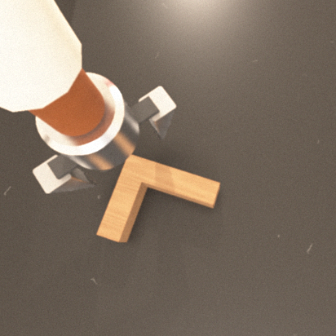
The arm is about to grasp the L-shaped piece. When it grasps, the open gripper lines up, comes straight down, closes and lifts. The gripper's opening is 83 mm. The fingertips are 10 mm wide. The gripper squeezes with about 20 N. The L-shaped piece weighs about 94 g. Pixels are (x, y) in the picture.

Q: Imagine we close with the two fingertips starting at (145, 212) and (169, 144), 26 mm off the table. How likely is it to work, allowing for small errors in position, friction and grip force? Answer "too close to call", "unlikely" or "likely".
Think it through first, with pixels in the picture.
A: Way in: clear.
The fingers overlap it by 8 mm from their tips.
Width at the pads: 25 mm
Once gripped, the pads press on it head-on.
Weight: about 94 g
Center of mass: (153, 192), 19 mm horizontally from the middle of where it's gripped
The pads can hold that.
Answer: likely
